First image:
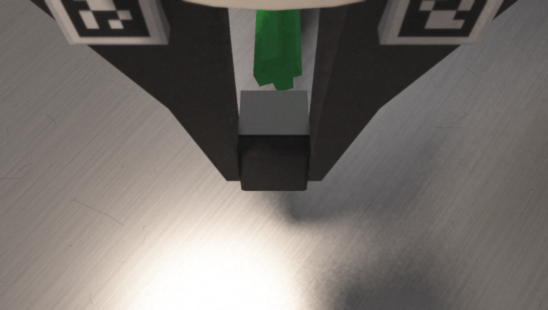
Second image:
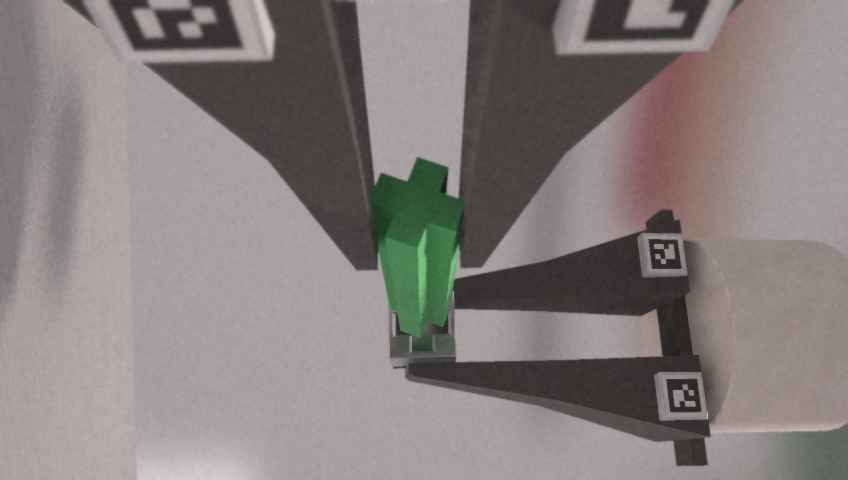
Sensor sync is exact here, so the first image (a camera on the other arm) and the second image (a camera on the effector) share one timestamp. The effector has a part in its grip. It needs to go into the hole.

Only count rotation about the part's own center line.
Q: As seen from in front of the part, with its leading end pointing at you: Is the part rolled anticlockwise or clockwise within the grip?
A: Anticlockwise

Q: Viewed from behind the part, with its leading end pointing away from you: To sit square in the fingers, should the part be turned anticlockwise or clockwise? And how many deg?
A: 21 degrees anticlockwise

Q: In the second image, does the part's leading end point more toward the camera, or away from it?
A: Away
